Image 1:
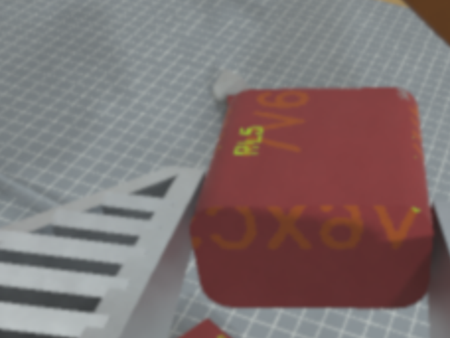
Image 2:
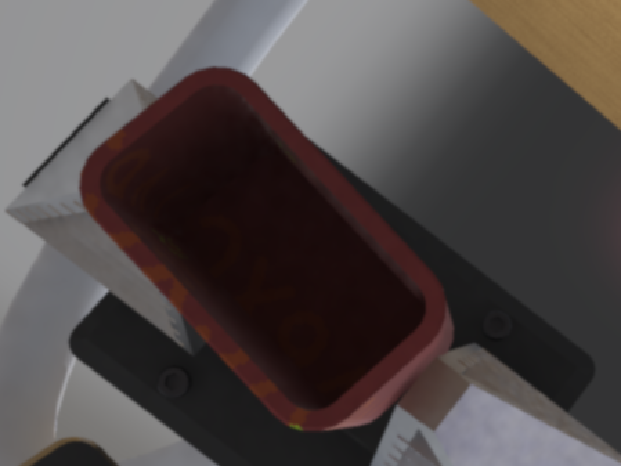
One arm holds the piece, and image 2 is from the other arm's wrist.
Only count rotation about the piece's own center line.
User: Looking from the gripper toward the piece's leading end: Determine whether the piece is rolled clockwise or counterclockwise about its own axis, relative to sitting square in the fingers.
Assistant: counterclockwise
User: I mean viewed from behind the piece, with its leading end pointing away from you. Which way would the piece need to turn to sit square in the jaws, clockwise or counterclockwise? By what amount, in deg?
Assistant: 9° clockwise
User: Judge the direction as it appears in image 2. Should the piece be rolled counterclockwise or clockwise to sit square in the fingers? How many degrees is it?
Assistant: 9° counterclockwise
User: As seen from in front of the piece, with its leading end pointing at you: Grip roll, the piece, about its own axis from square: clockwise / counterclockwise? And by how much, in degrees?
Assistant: 9° clockwise
